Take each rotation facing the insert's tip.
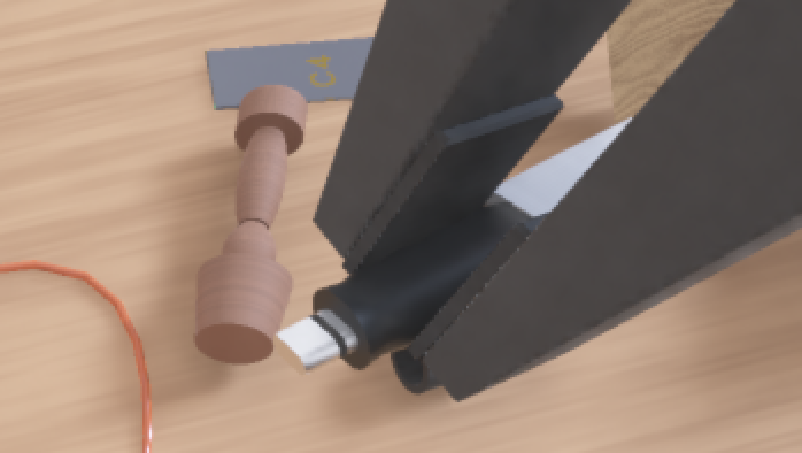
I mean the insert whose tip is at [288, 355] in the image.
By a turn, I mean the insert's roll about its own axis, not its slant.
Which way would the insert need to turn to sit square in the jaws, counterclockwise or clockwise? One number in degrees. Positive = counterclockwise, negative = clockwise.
-23.2
